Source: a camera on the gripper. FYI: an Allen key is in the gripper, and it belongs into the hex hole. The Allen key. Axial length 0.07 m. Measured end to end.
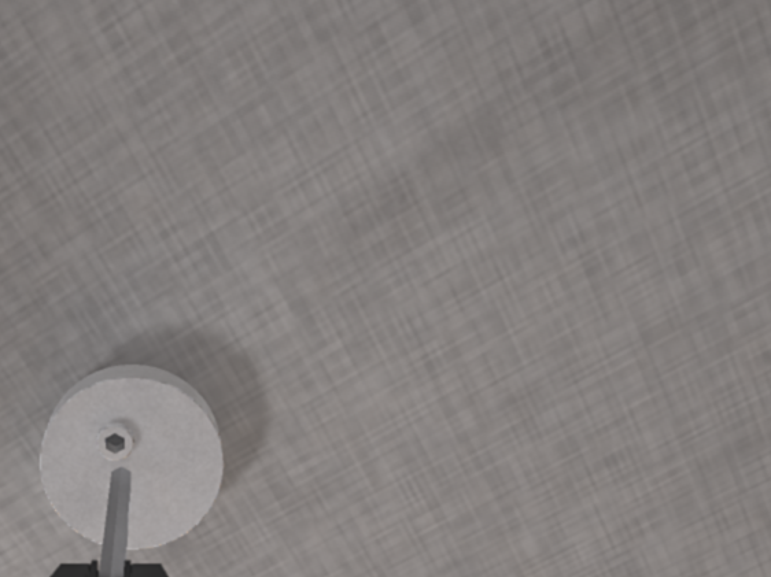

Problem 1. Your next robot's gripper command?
Move the Allen key 2.3 mm left and 3.9 mm away from the camera. Then guide it straight in.
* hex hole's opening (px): [114, 443]
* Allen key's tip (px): [121, 476]
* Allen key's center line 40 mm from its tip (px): [113, 560]
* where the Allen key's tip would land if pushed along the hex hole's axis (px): [125, 429]
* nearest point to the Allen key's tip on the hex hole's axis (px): [108, 492]
